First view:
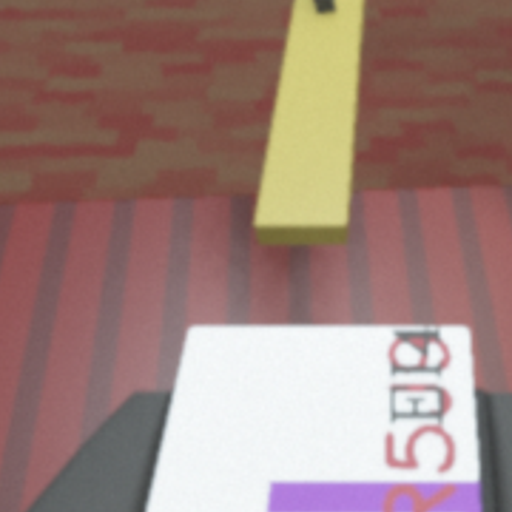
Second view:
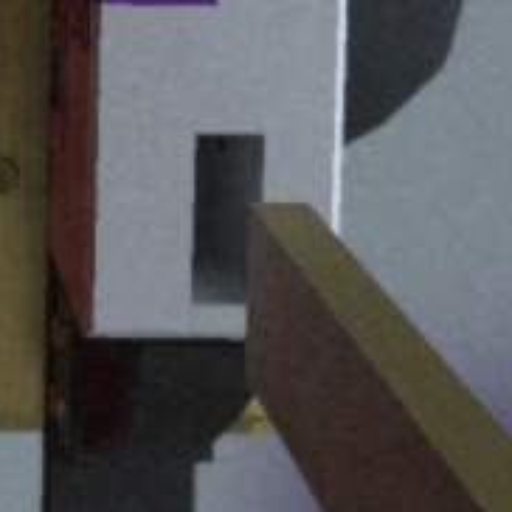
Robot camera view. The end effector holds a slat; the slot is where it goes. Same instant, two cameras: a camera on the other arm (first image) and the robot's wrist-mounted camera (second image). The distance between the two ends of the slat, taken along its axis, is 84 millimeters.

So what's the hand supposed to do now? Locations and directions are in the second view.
It's lined up and straight, so slide it straight in.

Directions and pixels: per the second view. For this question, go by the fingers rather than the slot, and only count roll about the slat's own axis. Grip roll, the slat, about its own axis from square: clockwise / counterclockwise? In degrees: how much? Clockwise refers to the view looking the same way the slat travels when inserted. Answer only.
0°
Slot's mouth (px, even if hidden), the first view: (284, 367)
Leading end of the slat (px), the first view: (301, 235)
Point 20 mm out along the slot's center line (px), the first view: (299, 253)
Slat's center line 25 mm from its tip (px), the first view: (314, 130)
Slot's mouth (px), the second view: (227, 219)
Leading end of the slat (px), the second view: (275, 289)
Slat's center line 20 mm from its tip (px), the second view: (326, 361)
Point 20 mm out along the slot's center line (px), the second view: (267, 276)
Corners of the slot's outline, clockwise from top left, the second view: (195, 133), (264, 134), (259, 305), (190, 304)
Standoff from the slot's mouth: 23.8 mm
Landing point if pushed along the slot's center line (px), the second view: (227, 219)
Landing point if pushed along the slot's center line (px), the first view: (284, 367)
